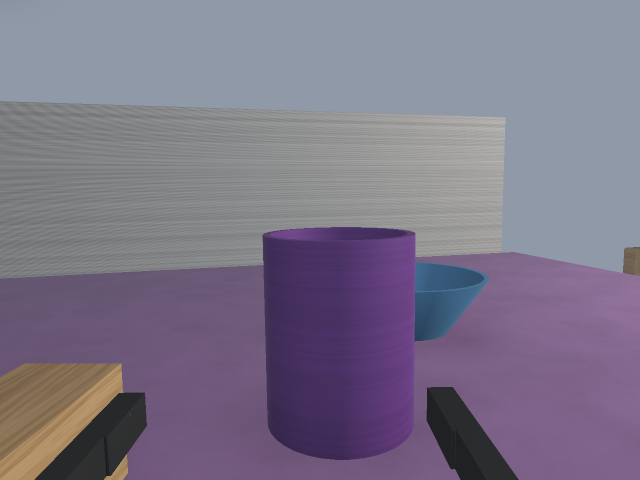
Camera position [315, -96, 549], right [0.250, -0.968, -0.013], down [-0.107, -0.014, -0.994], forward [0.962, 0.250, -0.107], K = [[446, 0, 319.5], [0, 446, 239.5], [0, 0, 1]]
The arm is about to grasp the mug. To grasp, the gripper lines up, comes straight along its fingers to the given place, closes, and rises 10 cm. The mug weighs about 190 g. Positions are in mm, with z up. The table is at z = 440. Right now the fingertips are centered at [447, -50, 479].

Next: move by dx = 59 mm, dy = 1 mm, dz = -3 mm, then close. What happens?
It's held firmly, and lifts cleanly.

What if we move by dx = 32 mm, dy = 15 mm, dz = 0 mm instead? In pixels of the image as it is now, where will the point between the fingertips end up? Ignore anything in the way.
[277, 365]

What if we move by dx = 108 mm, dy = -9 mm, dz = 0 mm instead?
[364, 317]
